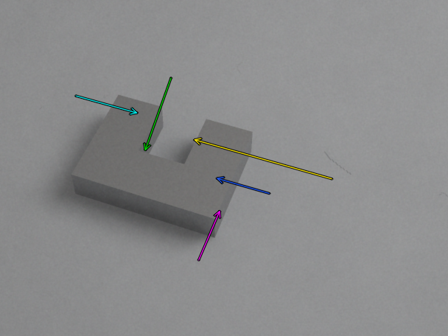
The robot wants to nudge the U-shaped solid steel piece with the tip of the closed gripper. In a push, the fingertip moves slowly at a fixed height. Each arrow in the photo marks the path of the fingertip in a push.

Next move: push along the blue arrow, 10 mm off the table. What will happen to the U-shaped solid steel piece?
It slides along with almost no turn.
